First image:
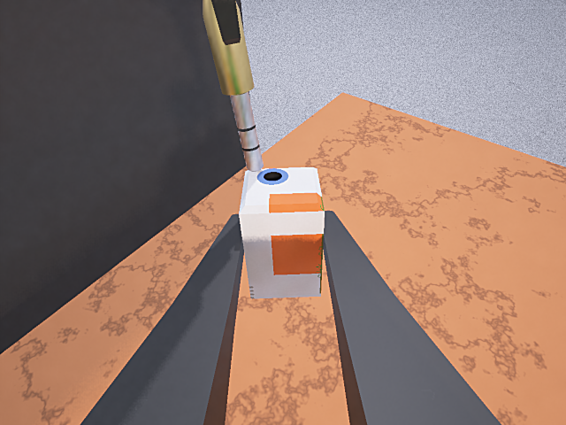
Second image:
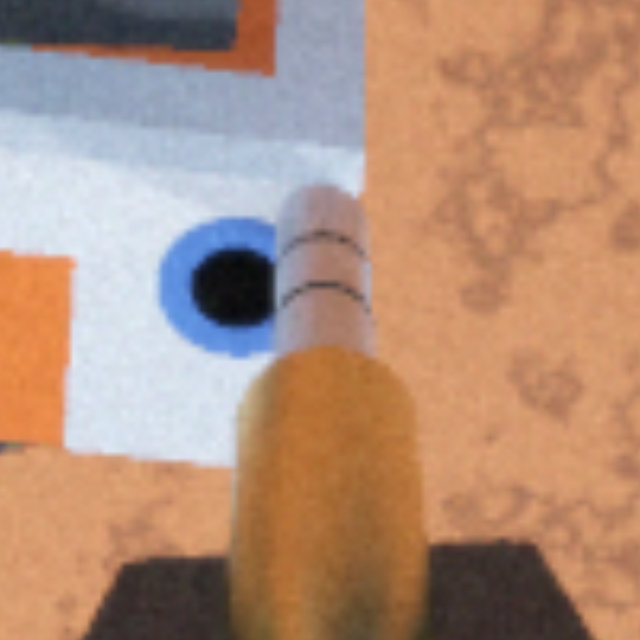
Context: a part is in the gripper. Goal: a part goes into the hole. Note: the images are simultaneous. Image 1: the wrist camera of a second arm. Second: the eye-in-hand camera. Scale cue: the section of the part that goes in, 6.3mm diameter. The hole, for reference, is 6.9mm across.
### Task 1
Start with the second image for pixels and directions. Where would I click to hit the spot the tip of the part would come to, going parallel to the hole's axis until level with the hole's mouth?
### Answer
(321, 216)

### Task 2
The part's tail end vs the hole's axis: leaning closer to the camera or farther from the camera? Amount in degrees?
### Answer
6° closer

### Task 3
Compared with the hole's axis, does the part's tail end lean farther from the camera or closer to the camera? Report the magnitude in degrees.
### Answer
6° closer

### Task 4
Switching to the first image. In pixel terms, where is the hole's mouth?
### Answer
(272, 176)

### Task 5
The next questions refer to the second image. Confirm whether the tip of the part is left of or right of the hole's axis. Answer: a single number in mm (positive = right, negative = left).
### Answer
5.6

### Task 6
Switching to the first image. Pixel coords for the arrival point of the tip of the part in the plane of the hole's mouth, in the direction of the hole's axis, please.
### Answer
(255, 170)

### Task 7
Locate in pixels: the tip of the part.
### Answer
(255, 168)

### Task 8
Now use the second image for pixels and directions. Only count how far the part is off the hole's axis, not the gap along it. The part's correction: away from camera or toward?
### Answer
Away from the camera.

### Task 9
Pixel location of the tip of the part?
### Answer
(320, 220)

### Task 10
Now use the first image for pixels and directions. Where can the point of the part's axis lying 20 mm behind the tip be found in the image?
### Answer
(244, 118)

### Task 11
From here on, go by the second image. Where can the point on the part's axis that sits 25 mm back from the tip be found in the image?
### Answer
(324, 388)

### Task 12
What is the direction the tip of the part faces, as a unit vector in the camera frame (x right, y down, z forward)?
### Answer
[-0.02, -0.52, 0.86]

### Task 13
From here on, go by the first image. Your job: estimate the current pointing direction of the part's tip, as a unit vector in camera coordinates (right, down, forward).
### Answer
[0.14, 0.81, 0.58]

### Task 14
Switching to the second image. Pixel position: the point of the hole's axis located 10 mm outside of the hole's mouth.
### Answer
(232, 366)

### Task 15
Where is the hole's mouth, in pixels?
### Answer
(237, 288)

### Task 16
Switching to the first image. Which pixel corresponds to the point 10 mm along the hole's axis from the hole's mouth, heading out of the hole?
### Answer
(271, 151)
